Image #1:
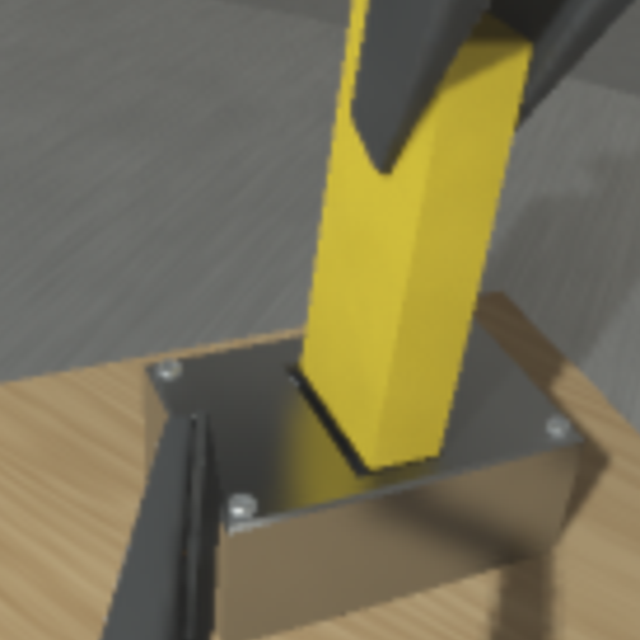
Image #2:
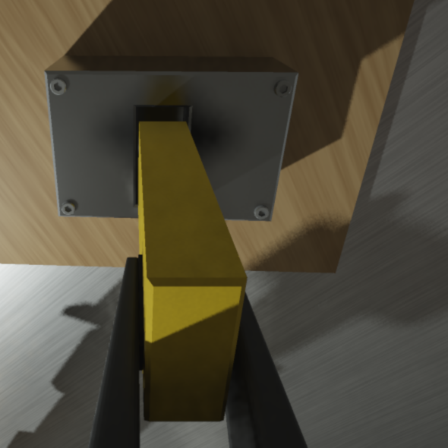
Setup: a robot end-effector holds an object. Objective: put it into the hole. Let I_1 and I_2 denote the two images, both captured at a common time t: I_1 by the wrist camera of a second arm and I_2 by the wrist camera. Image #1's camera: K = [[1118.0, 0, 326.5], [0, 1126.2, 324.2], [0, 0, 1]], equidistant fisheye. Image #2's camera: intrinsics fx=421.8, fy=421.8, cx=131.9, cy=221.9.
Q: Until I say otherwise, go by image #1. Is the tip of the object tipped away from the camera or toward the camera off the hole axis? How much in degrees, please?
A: Toward, 1°

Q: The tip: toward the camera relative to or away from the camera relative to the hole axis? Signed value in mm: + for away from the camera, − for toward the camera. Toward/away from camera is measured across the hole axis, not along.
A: -3

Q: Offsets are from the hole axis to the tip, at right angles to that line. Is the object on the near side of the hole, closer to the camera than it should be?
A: Yes

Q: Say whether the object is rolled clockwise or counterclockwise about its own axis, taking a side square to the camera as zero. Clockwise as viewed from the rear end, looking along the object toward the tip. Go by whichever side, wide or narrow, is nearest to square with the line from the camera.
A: Counterclockwise

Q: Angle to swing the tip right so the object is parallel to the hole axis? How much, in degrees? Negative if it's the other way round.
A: 2
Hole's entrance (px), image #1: (360,409)
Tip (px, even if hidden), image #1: (366,413)
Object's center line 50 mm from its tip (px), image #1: (399,236)
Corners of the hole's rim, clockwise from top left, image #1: (287,367), (360,352), (438,454), (359,474)
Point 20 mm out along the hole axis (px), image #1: (368,344)
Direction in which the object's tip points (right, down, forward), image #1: [-0.13, 0.83, 0.55]
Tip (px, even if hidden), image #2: (160,168)
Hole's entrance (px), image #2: (160,159)
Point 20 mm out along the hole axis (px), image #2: (161,178)
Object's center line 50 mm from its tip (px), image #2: (169,228)
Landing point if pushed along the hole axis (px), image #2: (160,167)
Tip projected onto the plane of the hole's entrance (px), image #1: (365,417)
